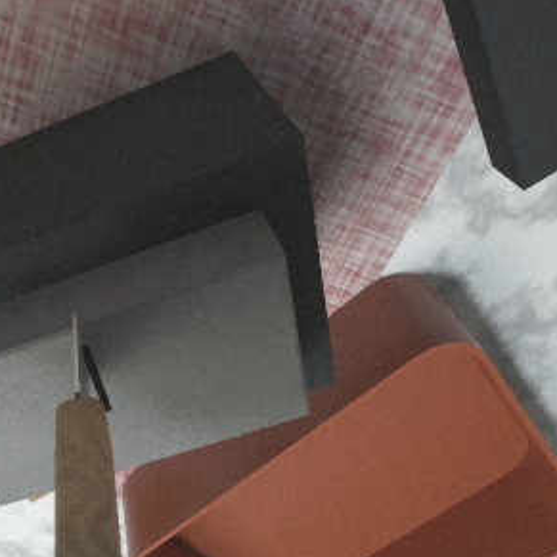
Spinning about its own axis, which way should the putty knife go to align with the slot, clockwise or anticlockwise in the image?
It should go anticlockwise.
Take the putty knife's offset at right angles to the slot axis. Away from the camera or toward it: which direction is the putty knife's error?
Toward the camera.
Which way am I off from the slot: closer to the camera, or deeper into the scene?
Closer to the camera.
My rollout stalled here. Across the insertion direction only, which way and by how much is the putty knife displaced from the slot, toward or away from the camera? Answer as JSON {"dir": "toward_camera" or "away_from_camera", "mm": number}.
{"dir": "toward_camera", "mm": 9}
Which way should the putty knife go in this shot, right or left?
It should go right.
